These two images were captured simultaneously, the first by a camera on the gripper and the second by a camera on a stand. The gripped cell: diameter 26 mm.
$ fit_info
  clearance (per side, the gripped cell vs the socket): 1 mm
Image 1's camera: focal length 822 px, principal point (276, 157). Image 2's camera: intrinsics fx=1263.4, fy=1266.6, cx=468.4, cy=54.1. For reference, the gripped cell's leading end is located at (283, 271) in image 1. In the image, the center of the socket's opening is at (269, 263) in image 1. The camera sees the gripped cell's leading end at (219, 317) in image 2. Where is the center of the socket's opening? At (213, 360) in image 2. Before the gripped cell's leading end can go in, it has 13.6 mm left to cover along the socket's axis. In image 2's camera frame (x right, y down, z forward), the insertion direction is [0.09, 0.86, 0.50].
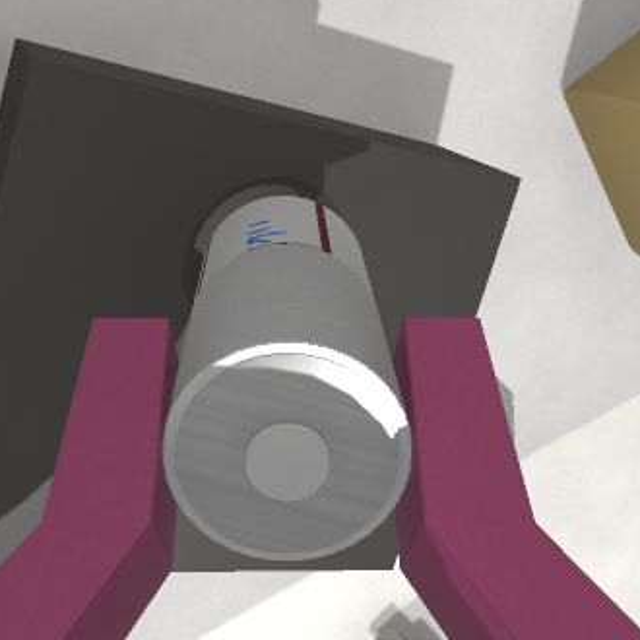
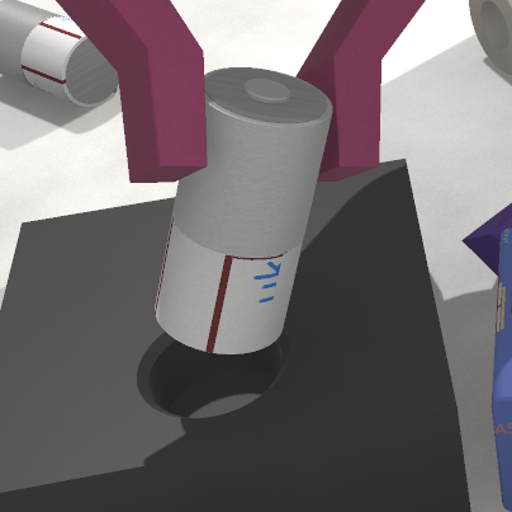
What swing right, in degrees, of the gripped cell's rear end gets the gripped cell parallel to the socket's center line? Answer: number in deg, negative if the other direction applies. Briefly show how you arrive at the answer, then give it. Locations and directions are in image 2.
Tip at (219, 317)
50 mm back along its center line: (266, 94)
If it were straight, that would be at (167, 109)
The difference has a component of 99.9 px right
At about 5.47 px/mm, that's 99.9 / 5.47 = 18.3 mm
Its rear end leans asin(18.3 / 50) = 21° that way, so its tip points left
So: -21
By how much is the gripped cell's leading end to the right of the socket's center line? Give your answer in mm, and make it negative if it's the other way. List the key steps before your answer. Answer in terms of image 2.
Tip at (219, 317), socket at (213, 360)
Gap along the axis ≈ 13.6 mm
Pushed straight in, it lands at (232, 367)
Its miss has a component of 16.3 px right
Scale that way ≈ 4.94 px/mm
Offset = 16.3 / 4.94 = 3.3 mm
So: 3.3
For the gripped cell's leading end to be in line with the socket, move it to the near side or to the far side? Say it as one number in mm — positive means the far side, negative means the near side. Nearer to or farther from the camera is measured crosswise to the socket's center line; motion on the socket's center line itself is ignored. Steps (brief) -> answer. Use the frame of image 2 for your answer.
Image 2: tip at (219, 317), socket at (213, 360)
Image 1: tip at (283, 271), socket at (269, 263)
Let g be the gap along the axis, d the offset away from image 2's camera, and s the offset to the right in image 2
s ≈ 3.3 mm
In image 2 it looks 8.0 mm out along the axis: 0.75 g + 0.66 d - 0.01 s = 8.0
In image 1 it looks -0.5 mm across the axis (down is positive): 0.76 d + 0.65 s = -0.5
Solving: g = 13.8 mm, d = -3.5 mm
So: 3.5
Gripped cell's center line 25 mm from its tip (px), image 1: (284, 343)
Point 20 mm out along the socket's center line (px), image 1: (315, 306)
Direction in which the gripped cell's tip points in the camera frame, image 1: [0.00, -0.25, 0.97]
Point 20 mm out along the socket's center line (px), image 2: (194, 287)
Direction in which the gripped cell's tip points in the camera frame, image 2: [-0.24, 0.91, 0.33]
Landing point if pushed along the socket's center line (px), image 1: (254, 244)
